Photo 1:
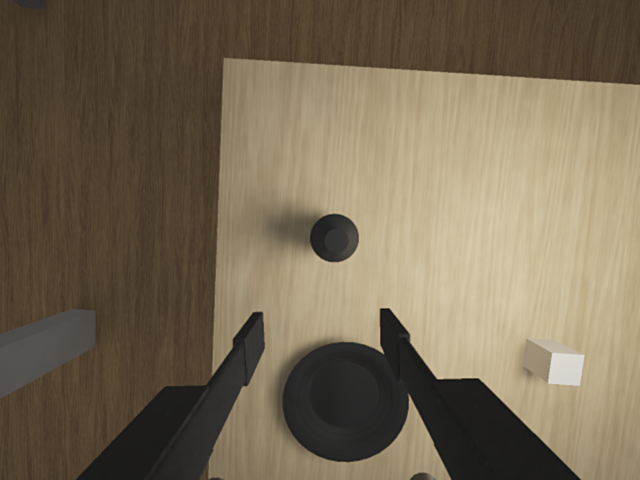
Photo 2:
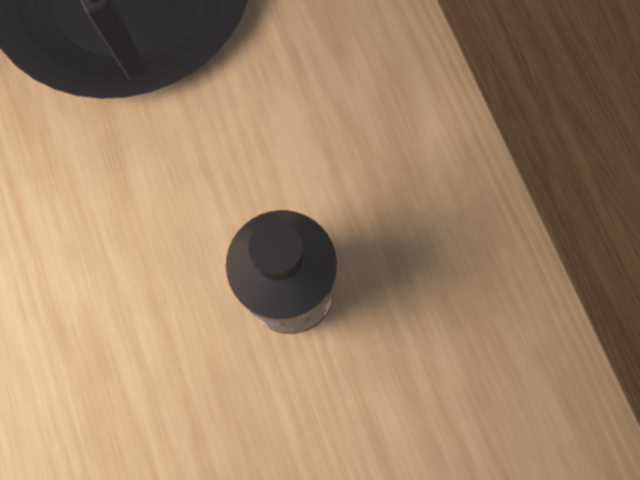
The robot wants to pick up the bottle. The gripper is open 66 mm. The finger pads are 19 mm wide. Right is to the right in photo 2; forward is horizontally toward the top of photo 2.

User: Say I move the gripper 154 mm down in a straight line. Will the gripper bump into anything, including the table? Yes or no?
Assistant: No
